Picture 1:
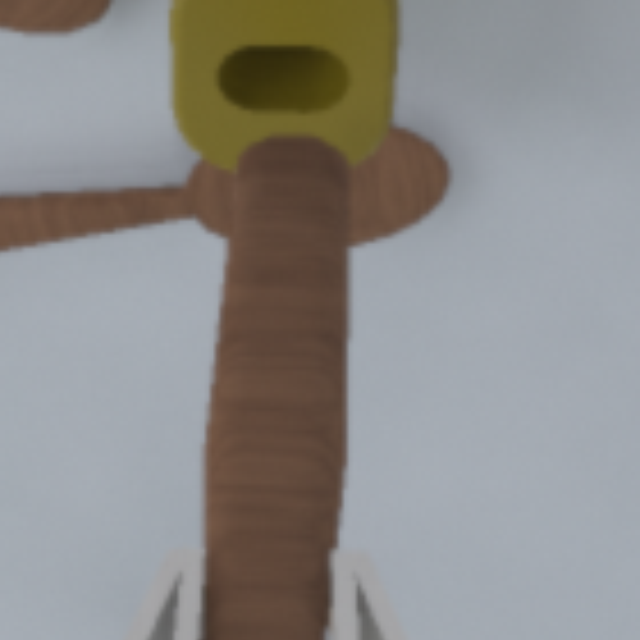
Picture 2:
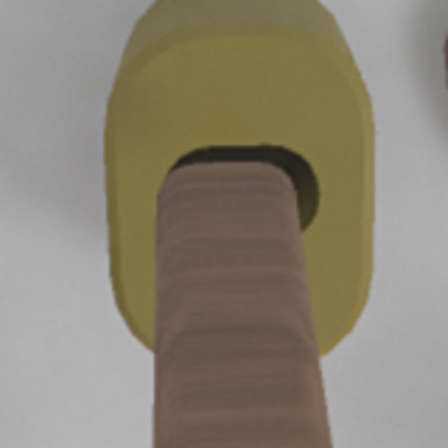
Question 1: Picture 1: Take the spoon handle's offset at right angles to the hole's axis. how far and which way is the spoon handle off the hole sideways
1.5 mm right

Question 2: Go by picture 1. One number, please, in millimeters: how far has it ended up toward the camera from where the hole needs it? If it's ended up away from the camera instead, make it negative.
-3.3 mm

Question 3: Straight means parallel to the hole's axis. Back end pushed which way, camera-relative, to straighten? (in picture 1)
Away from the camera.

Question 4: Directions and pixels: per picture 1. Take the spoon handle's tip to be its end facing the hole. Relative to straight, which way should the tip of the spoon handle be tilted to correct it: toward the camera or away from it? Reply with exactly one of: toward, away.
toward
